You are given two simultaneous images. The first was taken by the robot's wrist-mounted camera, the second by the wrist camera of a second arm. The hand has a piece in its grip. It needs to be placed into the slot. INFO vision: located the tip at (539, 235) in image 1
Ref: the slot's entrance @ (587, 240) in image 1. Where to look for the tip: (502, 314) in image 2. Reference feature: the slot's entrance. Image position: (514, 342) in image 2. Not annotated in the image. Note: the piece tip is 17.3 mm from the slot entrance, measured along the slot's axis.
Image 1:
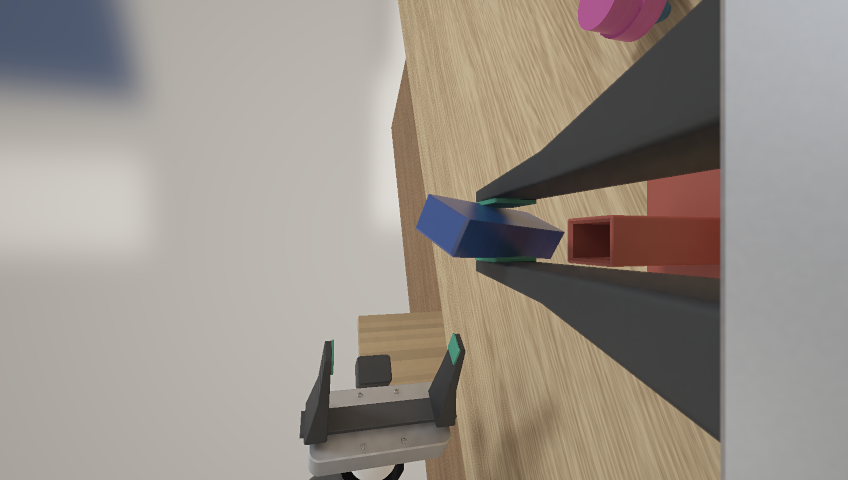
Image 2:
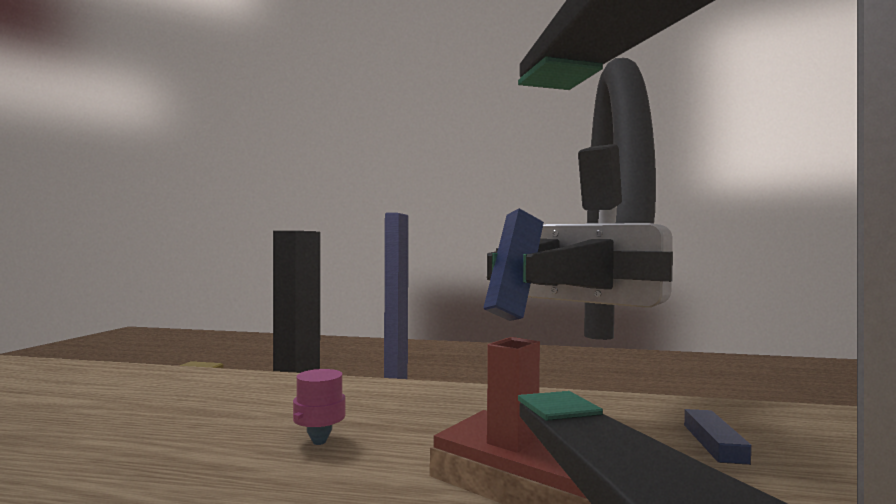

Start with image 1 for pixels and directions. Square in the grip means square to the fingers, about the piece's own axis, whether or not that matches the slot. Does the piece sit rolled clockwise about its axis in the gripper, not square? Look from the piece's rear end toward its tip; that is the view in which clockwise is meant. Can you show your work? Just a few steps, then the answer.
Across its tip, its midline runs from (534, 245) to (545, 223)
Square in the fingers, that would run from (539, 247) to (540, 222)
So it's rolled about 28° clockwise
Final answer: Yes

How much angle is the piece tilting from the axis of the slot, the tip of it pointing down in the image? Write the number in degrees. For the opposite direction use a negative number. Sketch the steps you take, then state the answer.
Tip at (539, 235)
50 mm back along its center line: (468, 227)
If it were straight, that would be at (431, 234)
The difference has a component of 6.2 px up in the image
At about 2.68 px/mm, that's 6.2 / 2.68 = 2.3 mm
Its rear end leans asin(2.3 / 50) = 3° that way, so its tip points down in the image
Final answer: 3

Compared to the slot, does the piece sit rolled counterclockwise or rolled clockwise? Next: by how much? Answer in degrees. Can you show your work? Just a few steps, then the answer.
Across its tip, its midline runs from (534, 245) to (545, 223)
Matched to the slot, that would run from (539, 247) to (540, 222)
So it's rolled about 27° clockwise
Final answer: Clockwise, 27°

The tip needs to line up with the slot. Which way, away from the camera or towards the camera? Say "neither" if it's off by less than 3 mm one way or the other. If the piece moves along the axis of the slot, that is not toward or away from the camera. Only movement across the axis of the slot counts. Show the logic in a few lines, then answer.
Image 1: tip at (539, 235), slot at (587, 240)
Image 2: tip at (502, 314), slot at (514, 342)
Let g be the gap along the axis, d the offset away from image 1's camera, and s the offset downward in image 1
s ≈ -2.5 mm
In image 1 it looks 19.1 mm out along the axis: 0.76 g + 0.64 d + 0.01 s = 19.1
In image 2 it looks 15.5 mm out along the axis: 0.98 g - 0.18 d - 0.1 s = 15.5
Solving: g = 17.3 mm, d = 9.4 mm
Final answer: Towards

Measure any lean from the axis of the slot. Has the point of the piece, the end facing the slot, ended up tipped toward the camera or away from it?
Away from it

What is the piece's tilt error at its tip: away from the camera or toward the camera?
The tip is off by 29° away from the camera.
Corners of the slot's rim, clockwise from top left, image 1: (570, 223), (607, 221), (607, 260), (570, 257)
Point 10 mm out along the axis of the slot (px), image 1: (567, 240)
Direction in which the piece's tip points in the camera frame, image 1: [0.72, 0.04, 0.69]
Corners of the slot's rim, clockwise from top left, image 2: (492, 343), (511, 337), (535, 341), (516, 347)
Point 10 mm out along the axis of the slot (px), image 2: (514, 325)
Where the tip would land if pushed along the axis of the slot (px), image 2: (502, 344)
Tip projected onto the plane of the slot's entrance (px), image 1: (573, 235)

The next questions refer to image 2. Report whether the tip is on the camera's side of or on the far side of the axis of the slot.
Camera's side

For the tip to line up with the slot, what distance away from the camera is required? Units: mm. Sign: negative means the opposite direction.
6.7
